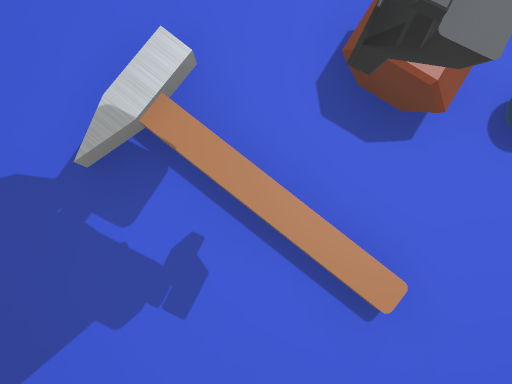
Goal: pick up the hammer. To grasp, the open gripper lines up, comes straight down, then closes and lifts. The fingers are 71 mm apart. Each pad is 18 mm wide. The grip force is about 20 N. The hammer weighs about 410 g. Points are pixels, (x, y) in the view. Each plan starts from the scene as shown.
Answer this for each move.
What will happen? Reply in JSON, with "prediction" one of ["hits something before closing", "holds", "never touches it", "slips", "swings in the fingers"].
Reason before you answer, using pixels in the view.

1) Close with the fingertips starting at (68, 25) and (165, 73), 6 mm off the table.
Way in: a finger hits the hammer at (167, 51).
Answer: {"prediction": "hits something before closing"}

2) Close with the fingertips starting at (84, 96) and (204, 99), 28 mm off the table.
Way in: clear.
Between the pads: nothing. They close 3 mm short of it.
Answer: {"prediction": "never touches it"}

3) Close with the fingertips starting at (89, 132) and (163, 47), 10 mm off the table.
Way in: a finger hits the hammer at (86, 132).
Answer: {"prediction": "hits something before closing"}

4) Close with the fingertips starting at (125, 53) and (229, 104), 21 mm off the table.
Way in: clear.
The fingers overlap it by 4 mm from their tips.
Width at the pads: 29 mm
Once gripped, the pads press on it head-on.
Weight: about 410 g
Center of mass: (155, 105), 21 mm horizontally from the middle of where it's gripped
The pads can hold that.
Answer: {"prediction": "holds"}

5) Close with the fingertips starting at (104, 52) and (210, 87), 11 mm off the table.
Way in: clear.
The fingers overlap it by 14 mm from their tips.
Width at the pads: 31 mm
Once gripped, the pads press on it head-on.
Weight: about 410 g
Center of mass: (155, 105), 23 mm horizontally from the middle of where it's gripped
The pads can hold that.
Answer: {"prediction": "holds"}
